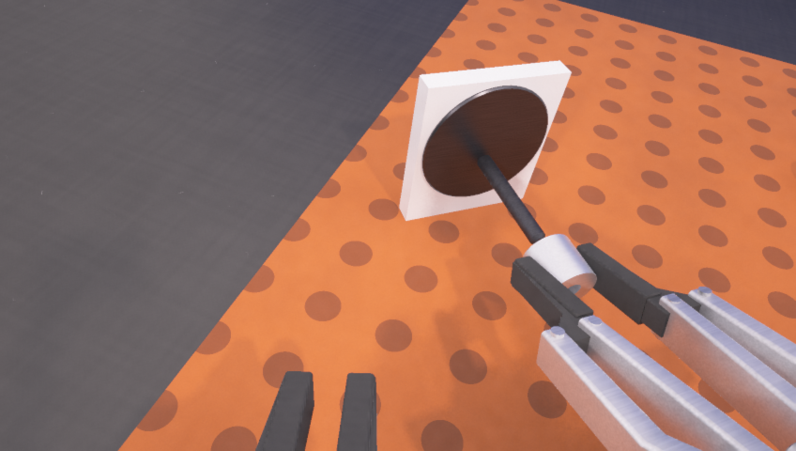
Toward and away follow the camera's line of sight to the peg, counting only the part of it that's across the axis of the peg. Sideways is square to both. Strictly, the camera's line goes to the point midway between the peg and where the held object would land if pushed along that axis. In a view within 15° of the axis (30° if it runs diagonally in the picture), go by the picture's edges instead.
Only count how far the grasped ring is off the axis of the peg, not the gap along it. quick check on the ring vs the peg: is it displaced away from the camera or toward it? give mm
toward the camera, 3 mm

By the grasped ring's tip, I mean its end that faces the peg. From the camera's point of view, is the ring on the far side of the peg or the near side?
The near side

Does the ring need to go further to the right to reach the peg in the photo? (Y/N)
Y

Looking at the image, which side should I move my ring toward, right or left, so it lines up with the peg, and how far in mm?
Right, 1 mm

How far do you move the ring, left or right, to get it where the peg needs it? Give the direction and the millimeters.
1 mm right
